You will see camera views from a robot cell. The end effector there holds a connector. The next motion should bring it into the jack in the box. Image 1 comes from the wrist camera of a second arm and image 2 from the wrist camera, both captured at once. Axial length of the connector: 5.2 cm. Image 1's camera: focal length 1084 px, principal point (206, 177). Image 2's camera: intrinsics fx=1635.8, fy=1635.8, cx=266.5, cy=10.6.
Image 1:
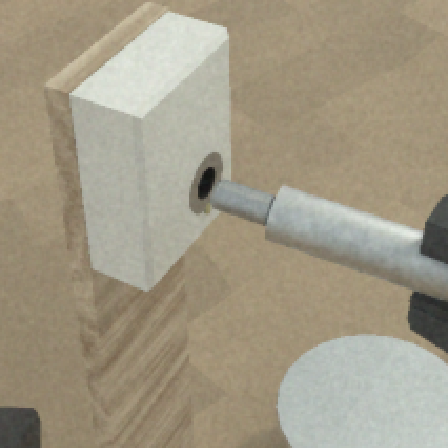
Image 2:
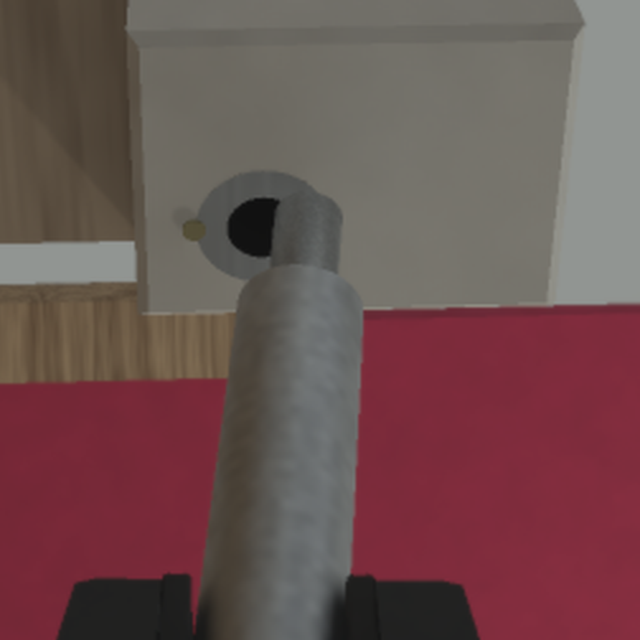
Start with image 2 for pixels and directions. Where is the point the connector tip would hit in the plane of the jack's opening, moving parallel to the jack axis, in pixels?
(305, 176)
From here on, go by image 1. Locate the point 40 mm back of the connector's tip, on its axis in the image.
(442, 268)
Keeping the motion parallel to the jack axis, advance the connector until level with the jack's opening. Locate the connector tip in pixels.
(190, 183)
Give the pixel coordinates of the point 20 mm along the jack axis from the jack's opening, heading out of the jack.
(306, 219)
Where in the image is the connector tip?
(214, 192)
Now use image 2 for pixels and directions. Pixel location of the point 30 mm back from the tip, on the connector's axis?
(281, 519)
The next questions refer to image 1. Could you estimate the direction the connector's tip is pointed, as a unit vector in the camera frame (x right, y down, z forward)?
[-0.92, -0.31, 0.23]
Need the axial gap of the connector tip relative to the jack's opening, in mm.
4.8 mm
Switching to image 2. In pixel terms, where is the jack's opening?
(263, 227)
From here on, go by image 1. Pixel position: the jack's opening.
(206, 183)
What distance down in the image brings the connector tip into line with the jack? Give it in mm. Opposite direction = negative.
-1.0
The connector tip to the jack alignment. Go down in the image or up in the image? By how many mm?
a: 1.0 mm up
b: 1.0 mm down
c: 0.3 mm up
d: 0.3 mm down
a
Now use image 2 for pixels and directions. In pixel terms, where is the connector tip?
(309, 209)
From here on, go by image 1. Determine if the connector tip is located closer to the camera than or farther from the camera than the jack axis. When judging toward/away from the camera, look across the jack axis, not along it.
closer
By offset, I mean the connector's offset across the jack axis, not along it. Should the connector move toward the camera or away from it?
away
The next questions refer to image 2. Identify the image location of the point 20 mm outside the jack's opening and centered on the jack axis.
(273, 383)
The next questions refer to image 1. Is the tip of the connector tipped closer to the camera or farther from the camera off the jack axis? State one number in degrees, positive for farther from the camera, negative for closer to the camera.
-11.4
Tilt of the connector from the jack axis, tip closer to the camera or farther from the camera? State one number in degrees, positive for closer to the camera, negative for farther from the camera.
11.4
